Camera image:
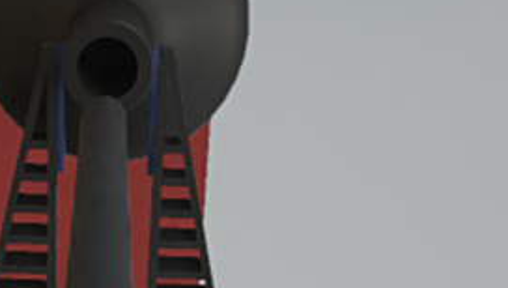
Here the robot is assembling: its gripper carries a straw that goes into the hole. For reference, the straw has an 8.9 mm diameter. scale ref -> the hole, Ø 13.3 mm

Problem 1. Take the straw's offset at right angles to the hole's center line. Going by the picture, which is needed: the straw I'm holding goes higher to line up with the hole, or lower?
higher
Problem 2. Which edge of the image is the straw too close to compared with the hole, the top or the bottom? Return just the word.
bottom
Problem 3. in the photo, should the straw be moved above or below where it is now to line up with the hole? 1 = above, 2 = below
1
